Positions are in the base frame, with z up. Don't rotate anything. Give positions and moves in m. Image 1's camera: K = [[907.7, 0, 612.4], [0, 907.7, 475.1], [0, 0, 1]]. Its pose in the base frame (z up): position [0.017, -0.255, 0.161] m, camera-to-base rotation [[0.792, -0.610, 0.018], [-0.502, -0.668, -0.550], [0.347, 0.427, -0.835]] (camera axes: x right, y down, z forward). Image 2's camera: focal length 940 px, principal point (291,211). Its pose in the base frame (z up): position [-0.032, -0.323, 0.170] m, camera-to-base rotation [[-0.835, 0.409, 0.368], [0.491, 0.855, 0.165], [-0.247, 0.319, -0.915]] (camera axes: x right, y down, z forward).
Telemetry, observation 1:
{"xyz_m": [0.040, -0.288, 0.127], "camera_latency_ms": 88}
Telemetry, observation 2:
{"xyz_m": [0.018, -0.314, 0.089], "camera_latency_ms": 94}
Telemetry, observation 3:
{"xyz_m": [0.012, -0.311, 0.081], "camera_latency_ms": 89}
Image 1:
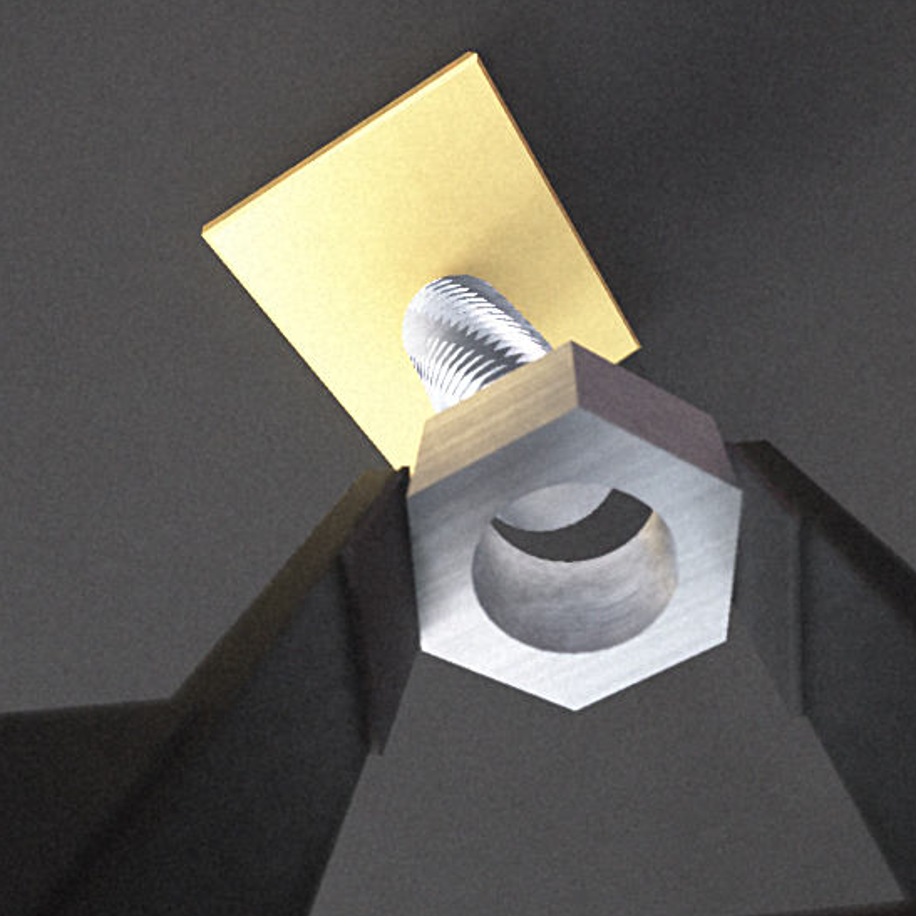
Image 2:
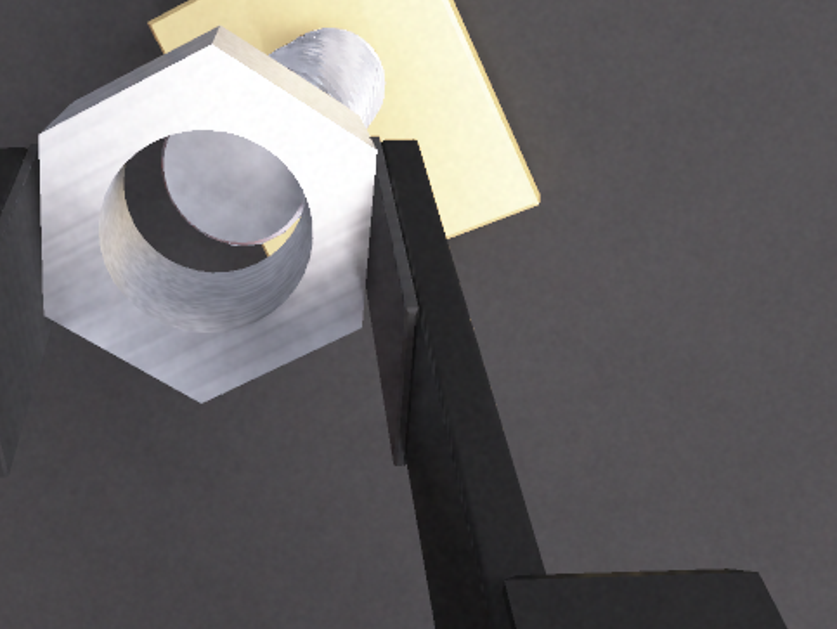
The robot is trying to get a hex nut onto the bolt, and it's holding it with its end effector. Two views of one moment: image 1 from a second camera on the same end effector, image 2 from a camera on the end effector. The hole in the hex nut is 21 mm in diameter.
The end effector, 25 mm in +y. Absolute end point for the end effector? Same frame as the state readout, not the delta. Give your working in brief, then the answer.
Now at [0.012, -0.311, 0.081]
Move by [0.000, 0.025, 0.000]
x: 0.012 + 0.000 = 0.012
y: -0.311 + 0.025 = -0.286
z: 0.081 + 0.000 = 0.081
=> [0.012, -0.286, 0.081]
